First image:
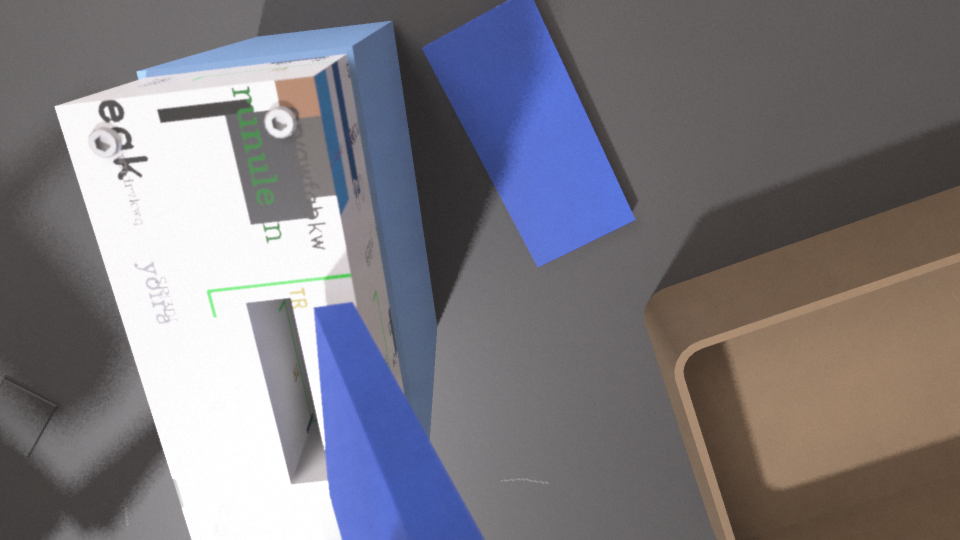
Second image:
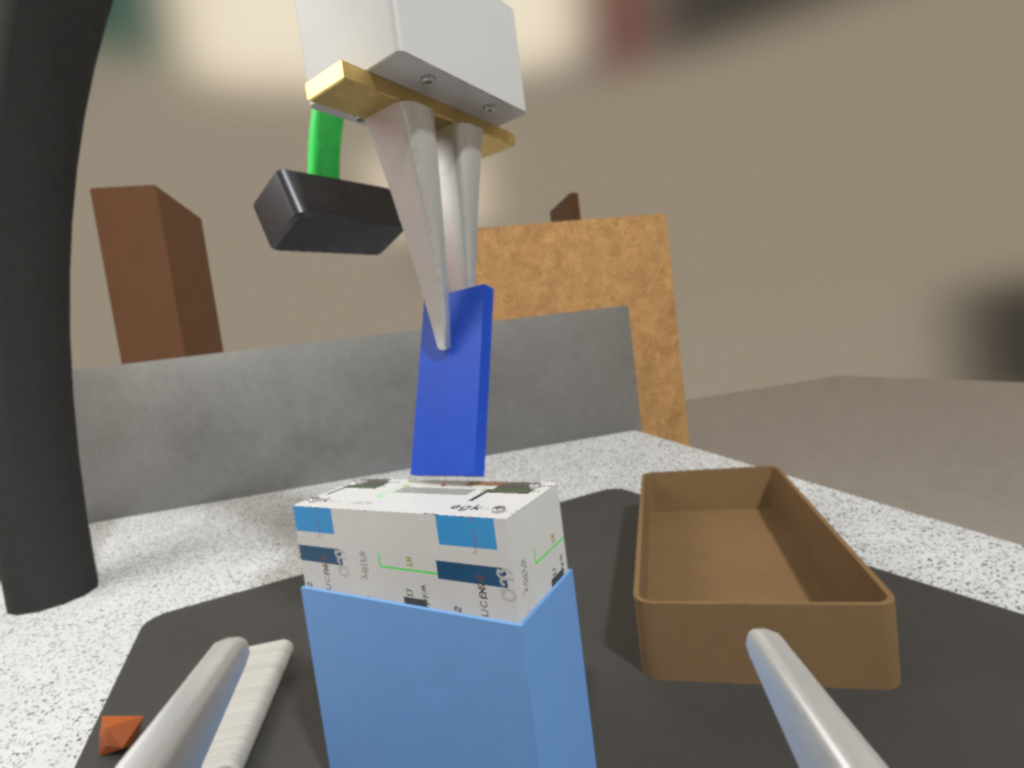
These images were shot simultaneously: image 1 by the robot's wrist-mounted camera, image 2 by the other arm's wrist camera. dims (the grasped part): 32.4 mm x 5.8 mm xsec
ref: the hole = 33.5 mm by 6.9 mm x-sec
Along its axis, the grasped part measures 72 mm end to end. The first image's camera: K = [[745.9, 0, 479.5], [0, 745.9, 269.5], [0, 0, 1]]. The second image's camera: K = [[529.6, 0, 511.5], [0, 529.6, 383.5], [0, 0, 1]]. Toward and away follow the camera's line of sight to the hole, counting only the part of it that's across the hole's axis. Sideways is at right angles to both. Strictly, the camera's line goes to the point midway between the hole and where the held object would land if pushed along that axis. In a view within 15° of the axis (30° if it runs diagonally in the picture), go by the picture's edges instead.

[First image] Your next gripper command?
Swing the grasped part's back end 17 degrees to the left and 9 degrees further from the camera, pivoting on its tip. Roll it 7 degrees anticlockwise, as seen from its back end. Move the grasped part 7.4 mm to the left and 3.7 mm further from the camera. Then guide it straight in.
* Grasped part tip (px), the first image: (339, 401)
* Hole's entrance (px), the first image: (290, 396)
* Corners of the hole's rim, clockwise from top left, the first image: (245, 302), (290, 297), (331, 480), (290, 485)
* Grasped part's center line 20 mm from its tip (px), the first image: (367, 472)
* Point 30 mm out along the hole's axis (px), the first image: (238, 525)
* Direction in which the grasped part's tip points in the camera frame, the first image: [-0.35, -0.31, 0.89]
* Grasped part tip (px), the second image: (446, 476)
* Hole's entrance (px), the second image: (433, 490)
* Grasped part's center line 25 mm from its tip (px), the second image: (450, 410)
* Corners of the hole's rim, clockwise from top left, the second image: (391, 492), (404, 486), (477, 489), (466, 495)
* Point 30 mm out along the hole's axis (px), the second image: (421, 408)
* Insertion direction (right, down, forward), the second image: [0.13, 0.99, 0.08]
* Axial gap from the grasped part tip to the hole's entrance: 3.1 mm
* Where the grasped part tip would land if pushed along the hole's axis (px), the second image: (447, 484)
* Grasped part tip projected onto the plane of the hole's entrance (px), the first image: (342, 391)

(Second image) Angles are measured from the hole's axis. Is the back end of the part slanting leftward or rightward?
It slants rightward.
